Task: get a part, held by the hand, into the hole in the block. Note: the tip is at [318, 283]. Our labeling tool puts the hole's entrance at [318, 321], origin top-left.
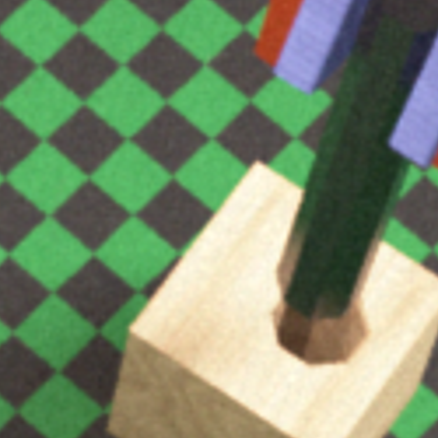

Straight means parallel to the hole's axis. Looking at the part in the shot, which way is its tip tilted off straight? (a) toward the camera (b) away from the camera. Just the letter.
a
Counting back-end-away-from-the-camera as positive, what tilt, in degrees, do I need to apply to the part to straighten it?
-7 degrees
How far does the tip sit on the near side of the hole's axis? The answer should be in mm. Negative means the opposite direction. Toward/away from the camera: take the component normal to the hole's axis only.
0.6
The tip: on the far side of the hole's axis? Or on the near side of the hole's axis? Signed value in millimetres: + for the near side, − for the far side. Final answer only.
0.6
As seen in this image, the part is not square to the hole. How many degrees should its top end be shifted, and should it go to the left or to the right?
2 degrees, to the left
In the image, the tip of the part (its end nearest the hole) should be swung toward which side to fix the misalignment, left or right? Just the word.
right
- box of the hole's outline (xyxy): [272, 279, 365, 364]
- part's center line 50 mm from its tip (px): [390, 84]
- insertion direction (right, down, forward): [-0.02, 0.49, 0.87]
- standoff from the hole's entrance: 12.7 mm
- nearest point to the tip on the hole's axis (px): [330, 283]
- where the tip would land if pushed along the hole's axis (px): [306, 322]
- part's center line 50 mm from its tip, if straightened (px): [368, 118]
